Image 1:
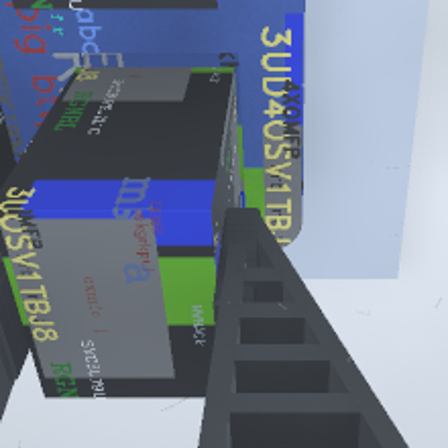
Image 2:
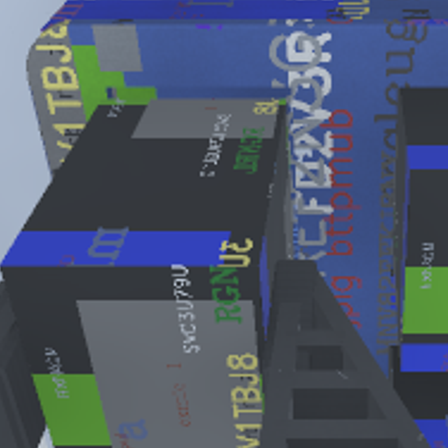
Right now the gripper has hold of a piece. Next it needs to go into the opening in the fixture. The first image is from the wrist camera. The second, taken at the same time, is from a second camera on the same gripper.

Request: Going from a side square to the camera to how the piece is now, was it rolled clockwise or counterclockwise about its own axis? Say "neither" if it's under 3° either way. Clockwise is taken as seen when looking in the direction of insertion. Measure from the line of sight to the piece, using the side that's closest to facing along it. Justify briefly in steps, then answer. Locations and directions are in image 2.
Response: Across its leading end, its midline runs from (120, 199) to (291, 199)
Square to the camera, that would run from (121, 174) to (287, 222)
So it's rolled about 19° counterclockwise
So: counterclockwise
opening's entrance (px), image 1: (168, 140)
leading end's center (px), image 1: (165, 153)
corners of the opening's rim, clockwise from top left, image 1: (78, 53), (238, 53), (245, 216), (108, 216)
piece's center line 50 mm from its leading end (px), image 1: (125, 293)
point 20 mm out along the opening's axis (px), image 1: (155, 185)
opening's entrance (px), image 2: (210, 188)
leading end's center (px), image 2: (206, 199)
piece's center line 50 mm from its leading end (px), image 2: (158, 362)
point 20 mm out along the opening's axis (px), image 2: (195, 241)
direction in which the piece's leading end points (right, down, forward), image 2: [0.00, -0.56, 0.83]
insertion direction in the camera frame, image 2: [0.00, -0.56, 0.83]
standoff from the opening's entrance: 5.3 mm
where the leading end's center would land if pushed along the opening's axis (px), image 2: (209, 186)
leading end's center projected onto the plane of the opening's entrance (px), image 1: (168, 142)
